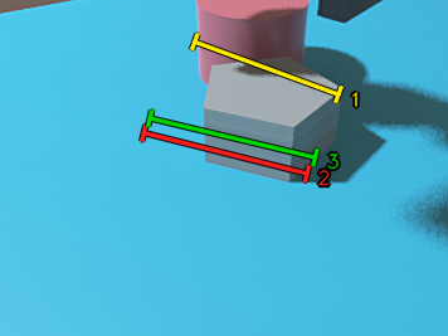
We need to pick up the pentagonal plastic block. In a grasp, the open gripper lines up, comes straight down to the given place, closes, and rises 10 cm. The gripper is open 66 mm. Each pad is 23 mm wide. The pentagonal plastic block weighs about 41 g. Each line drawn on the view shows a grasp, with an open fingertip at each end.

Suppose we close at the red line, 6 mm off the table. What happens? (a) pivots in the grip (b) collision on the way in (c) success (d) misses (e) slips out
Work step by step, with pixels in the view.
Open fingertips: (143, 132) and (307, 173)
Way in: clear.
The fingers overlap it by 18 mm from their tips.
Width at the pads: 38 mm
Once gripped, the pads press on it about 20° from head-on.
Weight: about 41 g
Center of mass: (266, 113), 19 mm horizontally from the middle of where it's gripped
The pads can hold that.
Answer: c
